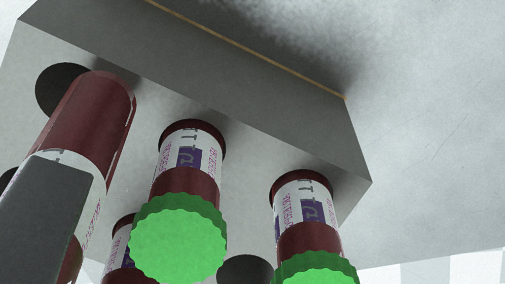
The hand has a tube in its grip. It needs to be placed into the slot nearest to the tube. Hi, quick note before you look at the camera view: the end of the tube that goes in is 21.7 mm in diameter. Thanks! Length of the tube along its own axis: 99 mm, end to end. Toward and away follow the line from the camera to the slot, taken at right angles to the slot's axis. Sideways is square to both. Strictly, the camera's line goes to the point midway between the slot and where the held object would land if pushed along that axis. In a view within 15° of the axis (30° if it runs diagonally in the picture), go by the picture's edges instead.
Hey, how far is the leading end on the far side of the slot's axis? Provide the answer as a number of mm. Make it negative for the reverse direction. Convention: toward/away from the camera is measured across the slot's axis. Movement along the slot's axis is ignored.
-10
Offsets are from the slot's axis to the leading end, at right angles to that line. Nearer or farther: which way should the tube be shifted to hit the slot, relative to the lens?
Farther
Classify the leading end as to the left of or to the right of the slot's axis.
Right
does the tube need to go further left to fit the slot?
yes
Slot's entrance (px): [71, 95]
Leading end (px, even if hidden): [102, 100]
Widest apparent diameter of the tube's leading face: 63 px
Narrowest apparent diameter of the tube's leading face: 54 px
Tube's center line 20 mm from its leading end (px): [88, 130]
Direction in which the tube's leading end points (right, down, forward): [-0.02, -0.49, 0.87]
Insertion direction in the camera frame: [-0.02, -0.49, 0.87]
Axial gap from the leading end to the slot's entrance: 12 mm
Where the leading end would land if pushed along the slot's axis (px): [110, 85]
